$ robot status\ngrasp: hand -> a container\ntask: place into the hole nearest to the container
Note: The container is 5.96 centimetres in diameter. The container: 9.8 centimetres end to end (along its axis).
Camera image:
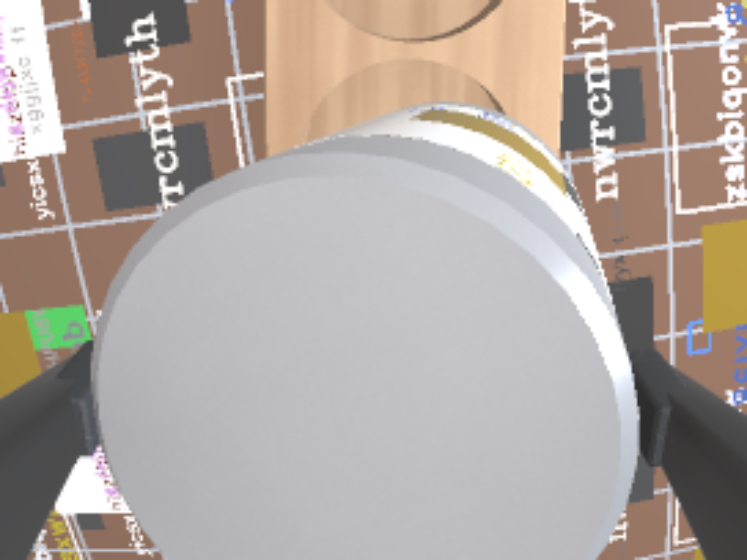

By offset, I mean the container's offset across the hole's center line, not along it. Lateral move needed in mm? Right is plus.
-6 mm
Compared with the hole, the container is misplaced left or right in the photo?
Right
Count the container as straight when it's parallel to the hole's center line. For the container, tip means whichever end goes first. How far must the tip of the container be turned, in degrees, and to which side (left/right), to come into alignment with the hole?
11 degrees, left
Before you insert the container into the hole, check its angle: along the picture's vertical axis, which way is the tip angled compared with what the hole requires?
Down
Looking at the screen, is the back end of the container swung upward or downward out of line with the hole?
upward
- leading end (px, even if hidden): [447, 238]
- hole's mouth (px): [409, 170]
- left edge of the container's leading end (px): [323, 235]
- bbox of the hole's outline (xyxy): [298, 59, 519, 276]
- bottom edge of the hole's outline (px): [409, 276]
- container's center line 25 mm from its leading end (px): [432, 268]
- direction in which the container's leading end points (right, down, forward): [0.15, -0.17, 0.97]
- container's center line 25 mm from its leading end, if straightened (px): [457, 276]
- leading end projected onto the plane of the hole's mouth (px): [428, 170]
